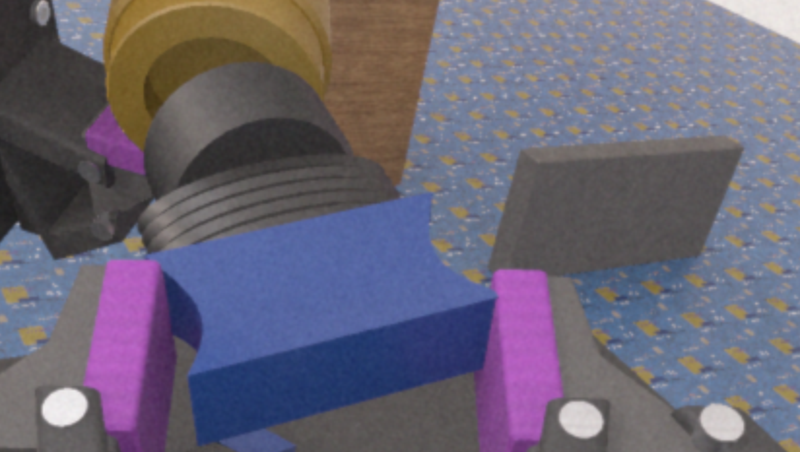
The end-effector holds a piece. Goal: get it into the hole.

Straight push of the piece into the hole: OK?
No. Swing the piece's rear end 17.4° left and 8.4° away from the camera, pivoting on its leading end. Move the piece 1.8 mm left. Then push it straight in.
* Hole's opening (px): (215,99)
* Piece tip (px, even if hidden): (226,125)
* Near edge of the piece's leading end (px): (227,67)
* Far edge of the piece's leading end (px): (224,178)
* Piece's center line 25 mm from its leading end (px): (275,220)
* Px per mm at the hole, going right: 6.5
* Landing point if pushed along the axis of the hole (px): (227,100)
